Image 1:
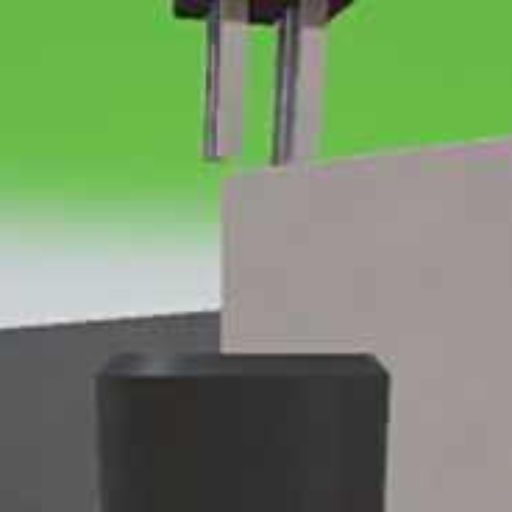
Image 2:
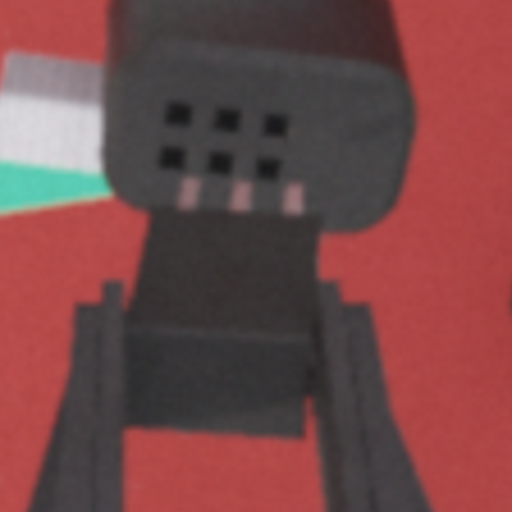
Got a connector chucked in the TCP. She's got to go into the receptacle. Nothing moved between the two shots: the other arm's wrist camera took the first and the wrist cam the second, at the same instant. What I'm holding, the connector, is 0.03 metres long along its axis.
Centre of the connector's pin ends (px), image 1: (255, 161)
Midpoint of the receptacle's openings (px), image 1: (244, 353)
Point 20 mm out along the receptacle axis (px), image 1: (244, 36)
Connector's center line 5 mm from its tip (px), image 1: (259, 79)
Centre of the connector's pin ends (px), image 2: (242, 210)
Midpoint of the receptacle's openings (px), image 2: (225, 144)
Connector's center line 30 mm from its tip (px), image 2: (215, 383)
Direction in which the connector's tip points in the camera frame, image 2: [0.11, -0.58, 0.81]
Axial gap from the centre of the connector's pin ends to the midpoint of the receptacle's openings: 12.8 mm
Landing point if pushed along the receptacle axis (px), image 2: (238, 152)
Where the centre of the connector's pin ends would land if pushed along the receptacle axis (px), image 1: (255, 353)
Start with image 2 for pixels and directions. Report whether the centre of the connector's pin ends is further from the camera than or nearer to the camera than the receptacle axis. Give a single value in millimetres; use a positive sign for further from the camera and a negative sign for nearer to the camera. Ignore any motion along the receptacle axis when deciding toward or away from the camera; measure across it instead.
1.1
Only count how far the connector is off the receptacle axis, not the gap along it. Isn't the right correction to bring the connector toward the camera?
Yes
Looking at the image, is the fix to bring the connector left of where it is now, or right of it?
The fix is to bring it left.
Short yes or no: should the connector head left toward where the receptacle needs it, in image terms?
Yes
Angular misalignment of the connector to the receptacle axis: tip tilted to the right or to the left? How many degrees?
Right, 6.7°
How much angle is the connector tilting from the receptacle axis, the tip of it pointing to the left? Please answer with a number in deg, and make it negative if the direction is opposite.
-6.7
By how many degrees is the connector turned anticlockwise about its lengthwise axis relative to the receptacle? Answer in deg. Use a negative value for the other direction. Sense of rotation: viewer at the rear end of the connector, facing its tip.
7.4
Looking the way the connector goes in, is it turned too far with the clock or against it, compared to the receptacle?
Against it
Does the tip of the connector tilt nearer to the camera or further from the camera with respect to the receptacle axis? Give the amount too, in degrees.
Nearer, 1.5°
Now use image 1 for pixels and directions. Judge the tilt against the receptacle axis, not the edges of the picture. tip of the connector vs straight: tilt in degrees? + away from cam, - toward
+6.2°
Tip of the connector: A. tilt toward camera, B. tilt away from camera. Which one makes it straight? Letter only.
A
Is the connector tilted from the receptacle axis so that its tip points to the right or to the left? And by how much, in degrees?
Left, 2.9°
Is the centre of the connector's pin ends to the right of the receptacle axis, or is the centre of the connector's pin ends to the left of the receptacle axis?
Right
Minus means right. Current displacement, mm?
-0.8 mm
